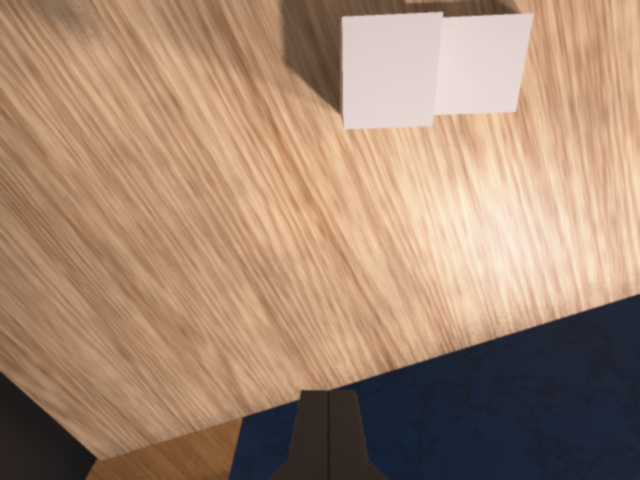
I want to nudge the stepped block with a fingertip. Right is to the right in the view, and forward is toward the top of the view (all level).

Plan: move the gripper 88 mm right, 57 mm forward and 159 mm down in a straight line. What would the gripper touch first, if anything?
Nothing
